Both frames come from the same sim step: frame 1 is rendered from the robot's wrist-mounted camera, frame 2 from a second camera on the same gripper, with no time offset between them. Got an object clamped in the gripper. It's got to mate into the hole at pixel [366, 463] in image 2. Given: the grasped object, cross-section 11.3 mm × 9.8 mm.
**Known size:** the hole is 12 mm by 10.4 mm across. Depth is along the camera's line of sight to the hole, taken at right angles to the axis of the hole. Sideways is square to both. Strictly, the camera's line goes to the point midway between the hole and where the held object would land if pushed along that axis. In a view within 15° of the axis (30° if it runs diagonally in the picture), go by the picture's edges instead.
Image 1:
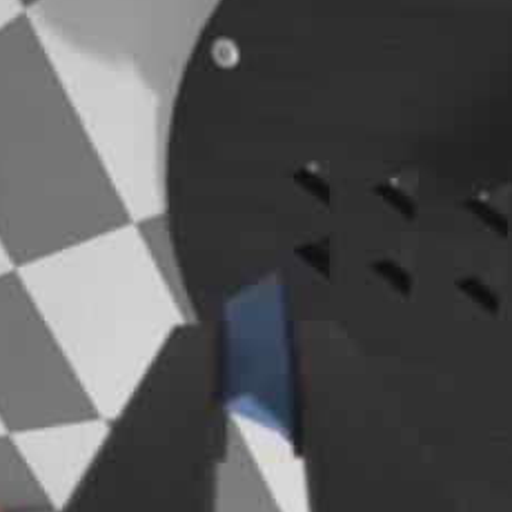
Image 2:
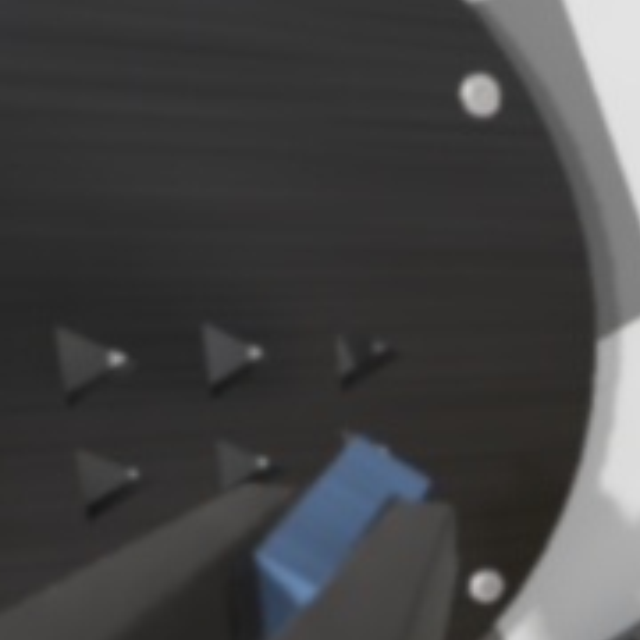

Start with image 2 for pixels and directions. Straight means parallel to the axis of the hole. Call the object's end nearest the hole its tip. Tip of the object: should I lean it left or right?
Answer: Left.
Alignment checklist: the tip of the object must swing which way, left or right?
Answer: left
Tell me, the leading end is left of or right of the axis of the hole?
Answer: left
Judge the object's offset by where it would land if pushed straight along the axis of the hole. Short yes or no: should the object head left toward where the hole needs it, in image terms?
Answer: No
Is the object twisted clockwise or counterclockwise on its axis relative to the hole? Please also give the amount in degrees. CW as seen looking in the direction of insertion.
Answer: 0 degrees
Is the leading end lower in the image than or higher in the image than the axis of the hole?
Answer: higher
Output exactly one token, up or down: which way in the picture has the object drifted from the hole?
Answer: up
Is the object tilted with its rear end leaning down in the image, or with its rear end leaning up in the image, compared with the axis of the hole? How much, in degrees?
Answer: 2 degrees down
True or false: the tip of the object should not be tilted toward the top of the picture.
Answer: True
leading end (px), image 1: (260, 299)
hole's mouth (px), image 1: (316, 180)
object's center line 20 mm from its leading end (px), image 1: (263, 348)
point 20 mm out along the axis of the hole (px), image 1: (271, 210)
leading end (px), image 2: (383, 476)
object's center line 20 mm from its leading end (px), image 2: (339, 535)
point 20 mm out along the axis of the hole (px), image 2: (401, 499)
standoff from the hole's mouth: 37.9 mm
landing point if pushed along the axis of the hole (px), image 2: (316, 409)
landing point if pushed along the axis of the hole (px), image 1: (347, 227)
